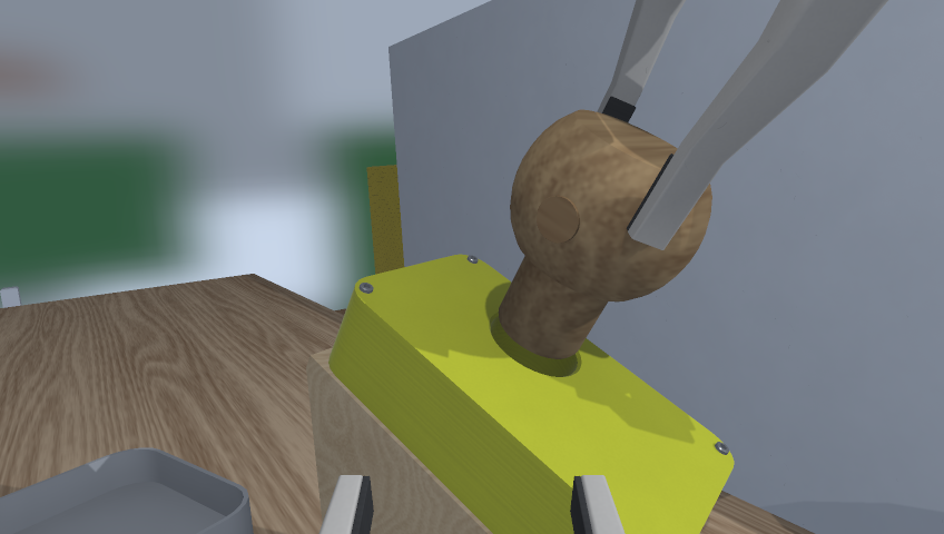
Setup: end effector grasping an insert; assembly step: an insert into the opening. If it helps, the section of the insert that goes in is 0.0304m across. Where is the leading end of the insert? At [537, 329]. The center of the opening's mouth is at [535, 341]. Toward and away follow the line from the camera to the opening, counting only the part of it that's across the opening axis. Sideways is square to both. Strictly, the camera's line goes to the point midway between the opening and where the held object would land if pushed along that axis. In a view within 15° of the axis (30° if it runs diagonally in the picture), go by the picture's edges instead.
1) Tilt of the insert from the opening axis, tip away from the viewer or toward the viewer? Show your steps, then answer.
If it were straight, the insert would be seen about 61° from end-on
It's seen about 59° from end-on
Its back end leans 61 - 59 = 2° toward the viewer, so its tip points away from the viewer
Final answer: Away

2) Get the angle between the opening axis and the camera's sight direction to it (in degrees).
60

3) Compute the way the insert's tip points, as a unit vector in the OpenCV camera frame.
[-0.37, 0.80, 0.47]

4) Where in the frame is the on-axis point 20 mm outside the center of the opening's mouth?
[561, 294]

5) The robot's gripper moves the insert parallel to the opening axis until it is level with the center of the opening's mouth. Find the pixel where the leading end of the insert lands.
[533, 336]
